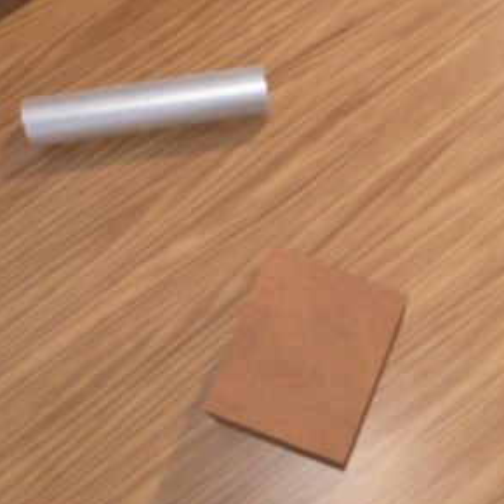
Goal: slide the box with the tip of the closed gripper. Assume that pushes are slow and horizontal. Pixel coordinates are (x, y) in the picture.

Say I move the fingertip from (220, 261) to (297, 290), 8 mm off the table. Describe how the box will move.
It slides, and turns clockwise by about 25° (seen from above).
